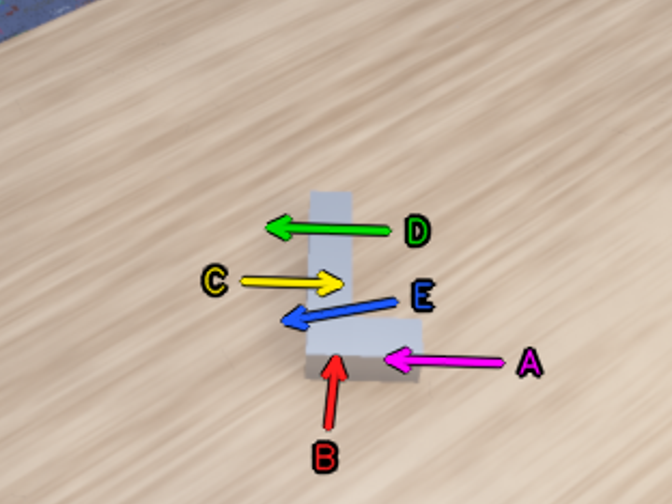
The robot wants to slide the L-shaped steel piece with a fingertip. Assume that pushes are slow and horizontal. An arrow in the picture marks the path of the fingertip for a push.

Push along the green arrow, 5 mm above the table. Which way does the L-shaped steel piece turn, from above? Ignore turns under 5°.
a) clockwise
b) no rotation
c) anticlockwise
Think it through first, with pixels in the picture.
The push goes from [387, 231] to [270, 227].
In the picture, it goes mostly left.
The center of mass is at [342, 298]. Projected to the push's height, it's at [342, 305].
The push's line passes above the center of mass.
Pushing left, above the center of mass, turns it counterclockwise.
Answer: c
